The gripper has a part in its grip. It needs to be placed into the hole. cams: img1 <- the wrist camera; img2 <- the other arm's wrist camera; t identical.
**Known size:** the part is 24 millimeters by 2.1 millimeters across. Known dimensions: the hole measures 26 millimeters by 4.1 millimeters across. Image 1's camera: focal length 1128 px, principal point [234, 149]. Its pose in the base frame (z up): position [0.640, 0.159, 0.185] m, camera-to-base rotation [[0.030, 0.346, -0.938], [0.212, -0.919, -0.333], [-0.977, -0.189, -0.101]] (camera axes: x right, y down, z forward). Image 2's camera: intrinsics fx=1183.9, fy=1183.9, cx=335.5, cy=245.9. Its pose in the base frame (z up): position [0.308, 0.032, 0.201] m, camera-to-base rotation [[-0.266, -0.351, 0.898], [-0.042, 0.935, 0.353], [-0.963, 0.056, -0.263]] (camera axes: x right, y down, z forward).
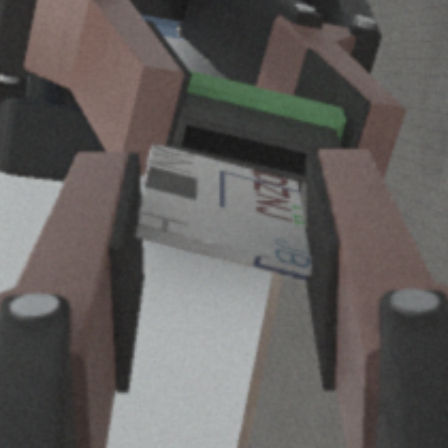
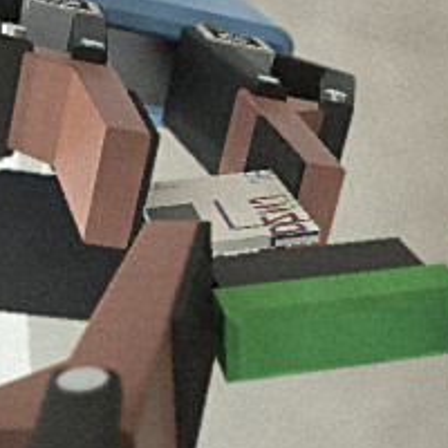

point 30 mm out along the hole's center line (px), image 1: [264, 225]
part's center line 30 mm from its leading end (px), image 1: [224, 246]
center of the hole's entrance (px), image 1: [258, 153]
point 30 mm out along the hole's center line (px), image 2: [256, 201]

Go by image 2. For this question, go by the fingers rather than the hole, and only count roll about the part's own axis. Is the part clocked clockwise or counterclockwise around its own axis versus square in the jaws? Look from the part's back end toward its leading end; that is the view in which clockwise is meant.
clockwise

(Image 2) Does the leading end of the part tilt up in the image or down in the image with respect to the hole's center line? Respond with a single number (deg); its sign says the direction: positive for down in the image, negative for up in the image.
0
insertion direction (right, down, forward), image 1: [-0.01, -0.34, 0.94]

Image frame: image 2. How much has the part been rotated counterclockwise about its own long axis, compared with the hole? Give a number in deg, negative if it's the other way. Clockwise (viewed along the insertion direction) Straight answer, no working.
-1

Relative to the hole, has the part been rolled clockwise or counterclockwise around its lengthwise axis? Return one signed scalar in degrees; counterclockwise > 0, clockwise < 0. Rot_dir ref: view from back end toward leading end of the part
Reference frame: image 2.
-1
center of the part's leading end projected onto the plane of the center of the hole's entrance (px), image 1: [223, 143]
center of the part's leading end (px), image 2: [243, 245]
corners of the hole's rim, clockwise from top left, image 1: [186, 124], [334, 160], [328, 181], [180, 146]
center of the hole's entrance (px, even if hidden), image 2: [302, 267]
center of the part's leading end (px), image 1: [223, 168]

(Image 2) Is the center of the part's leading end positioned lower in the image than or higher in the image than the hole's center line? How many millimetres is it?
lower, 0.2 mm
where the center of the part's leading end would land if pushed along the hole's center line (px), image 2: [260, 273]

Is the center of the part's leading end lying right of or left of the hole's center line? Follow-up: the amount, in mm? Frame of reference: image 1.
left, 5.8 mm
